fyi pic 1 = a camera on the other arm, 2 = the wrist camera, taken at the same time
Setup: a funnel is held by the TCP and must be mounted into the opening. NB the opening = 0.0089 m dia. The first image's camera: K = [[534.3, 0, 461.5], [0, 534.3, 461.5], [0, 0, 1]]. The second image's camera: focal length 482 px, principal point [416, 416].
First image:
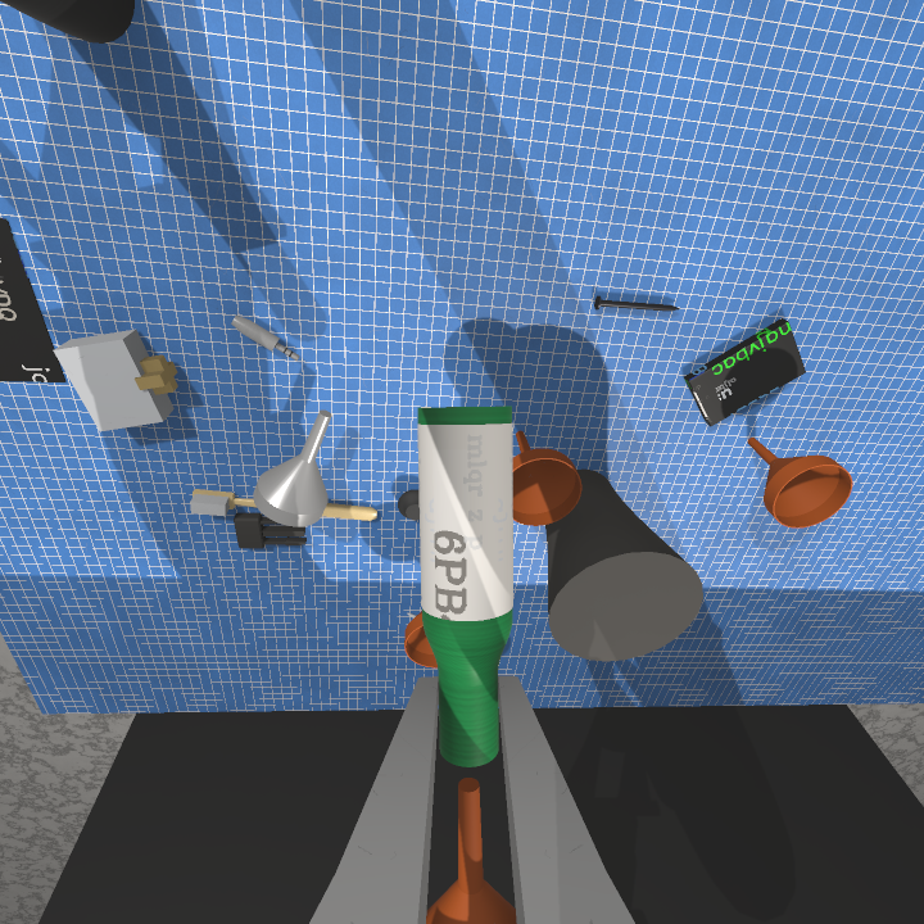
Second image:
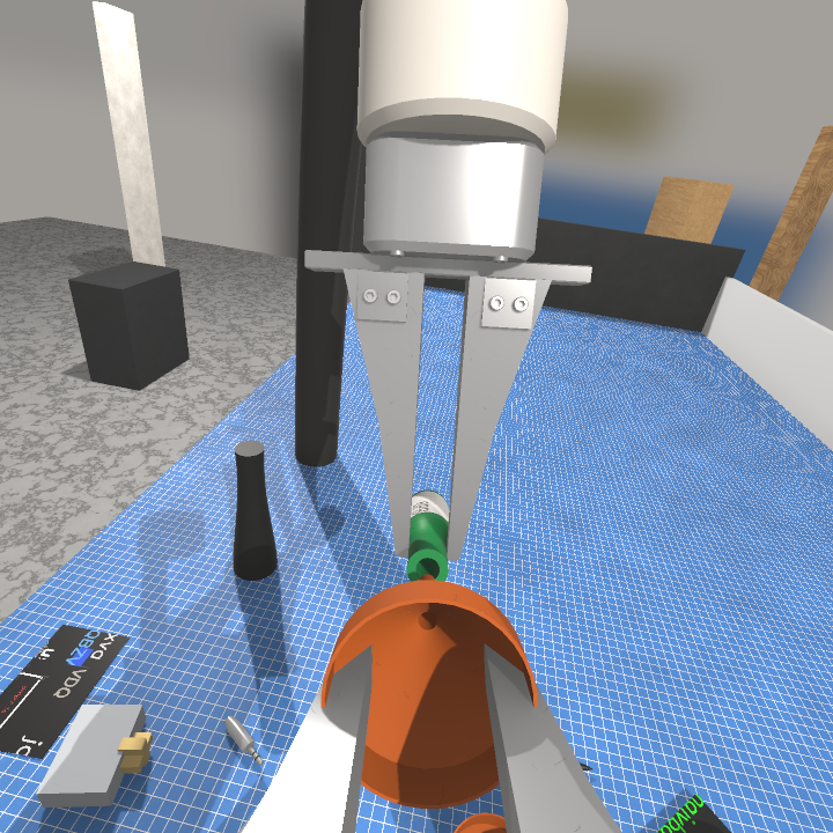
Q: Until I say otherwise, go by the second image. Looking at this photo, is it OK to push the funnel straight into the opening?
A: Yes. It's lined up and straight, so guide it straight in.
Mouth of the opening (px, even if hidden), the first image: [469, 747]
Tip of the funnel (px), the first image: [468, 784]
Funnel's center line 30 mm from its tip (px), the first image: [470, 887]
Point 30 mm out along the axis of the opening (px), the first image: [470, 852]
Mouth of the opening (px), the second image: [427, 569]
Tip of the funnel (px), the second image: [427, 581]
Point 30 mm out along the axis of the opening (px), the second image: [427, 605]
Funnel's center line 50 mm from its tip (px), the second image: [428, 662]
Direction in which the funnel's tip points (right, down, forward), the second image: [0.02, -0.05, 1.00]
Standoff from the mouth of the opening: 10.8 mm
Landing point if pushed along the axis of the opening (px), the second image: [427, 570]
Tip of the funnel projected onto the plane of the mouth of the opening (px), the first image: [468, 746]
